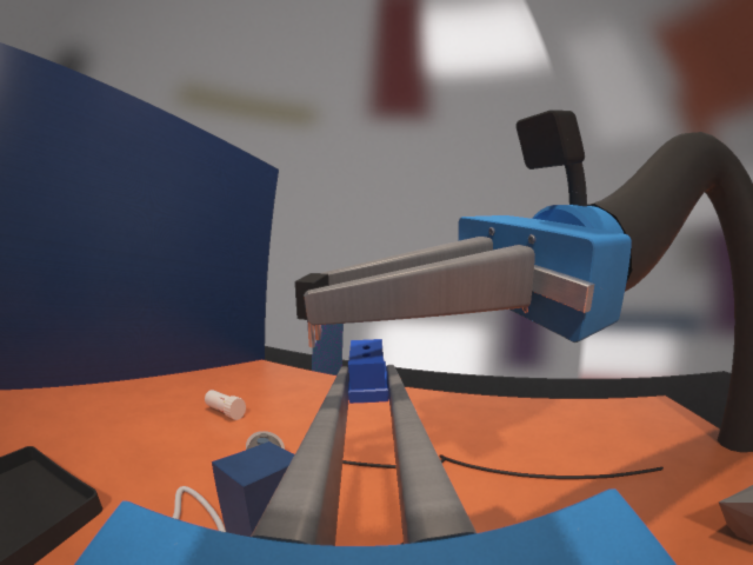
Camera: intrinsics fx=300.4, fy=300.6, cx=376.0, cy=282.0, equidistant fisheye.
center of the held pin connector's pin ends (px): (315, 342)
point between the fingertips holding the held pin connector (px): (303, 300)
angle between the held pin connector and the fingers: 85 degrees
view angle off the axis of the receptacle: 60 degrees
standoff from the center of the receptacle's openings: 14 mm
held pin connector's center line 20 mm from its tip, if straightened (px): (310, 302)
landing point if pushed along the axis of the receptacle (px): (319, 367)
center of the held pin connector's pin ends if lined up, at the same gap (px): (364, 327)
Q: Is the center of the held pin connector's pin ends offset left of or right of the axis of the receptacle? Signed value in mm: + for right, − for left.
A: -24
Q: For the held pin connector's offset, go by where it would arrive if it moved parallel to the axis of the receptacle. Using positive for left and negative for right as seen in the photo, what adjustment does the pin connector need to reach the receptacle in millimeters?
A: -24 mm
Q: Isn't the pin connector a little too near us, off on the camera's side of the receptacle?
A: Yes
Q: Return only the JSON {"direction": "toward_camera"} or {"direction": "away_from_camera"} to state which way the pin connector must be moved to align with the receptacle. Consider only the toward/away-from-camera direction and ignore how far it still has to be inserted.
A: {"direction": "away_from_camera"}
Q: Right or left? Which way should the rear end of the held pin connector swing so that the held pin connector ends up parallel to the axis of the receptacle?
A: left
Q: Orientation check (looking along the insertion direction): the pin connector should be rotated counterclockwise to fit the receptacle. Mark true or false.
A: True
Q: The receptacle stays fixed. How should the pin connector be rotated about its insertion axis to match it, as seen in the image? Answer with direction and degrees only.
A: counterclockwise 12 degrees
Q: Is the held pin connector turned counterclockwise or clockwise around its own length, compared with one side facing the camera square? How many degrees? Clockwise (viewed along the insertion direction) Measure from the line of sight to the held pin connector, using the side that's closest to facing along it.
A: 23 degrees clockwise
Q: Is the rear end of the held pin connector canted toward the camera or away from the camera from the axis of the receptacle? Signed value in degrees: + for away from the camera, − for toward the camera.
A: 2
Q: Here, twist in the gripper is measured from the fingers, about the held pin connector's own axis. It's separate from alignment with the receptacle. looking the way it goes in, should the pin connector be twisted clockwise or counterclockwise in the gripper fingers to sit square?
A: counterclockwise
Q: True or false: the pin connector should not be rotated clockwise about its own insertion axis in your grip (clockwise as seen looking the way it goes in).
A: True
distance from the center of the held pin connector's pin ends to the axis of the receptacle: 27 mm
